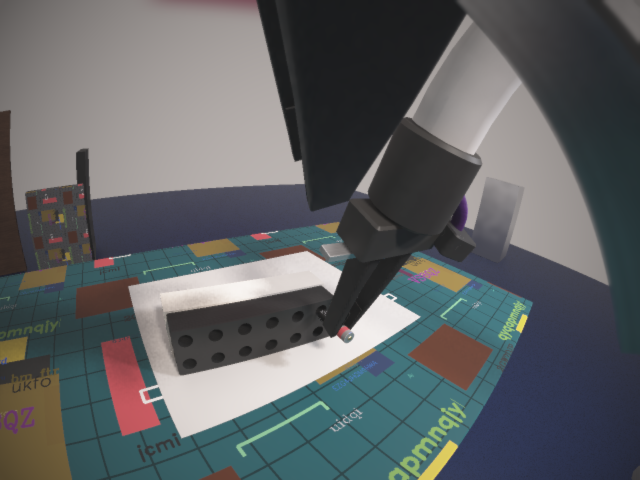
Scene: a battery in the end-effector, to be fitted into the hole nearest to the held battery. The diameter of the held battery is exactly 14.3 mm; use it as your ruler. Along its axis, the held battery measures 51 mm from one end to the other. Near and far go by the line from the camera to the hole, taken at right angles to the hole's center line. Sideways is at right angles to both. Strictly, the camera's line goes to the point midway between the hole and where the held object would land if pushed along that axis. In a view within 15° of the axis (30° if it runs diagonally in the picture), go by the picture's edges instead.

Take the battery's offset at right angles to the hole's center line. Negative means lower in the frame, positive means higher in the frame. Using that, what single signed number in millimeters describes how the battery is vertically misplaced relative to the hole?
-1.9 mm
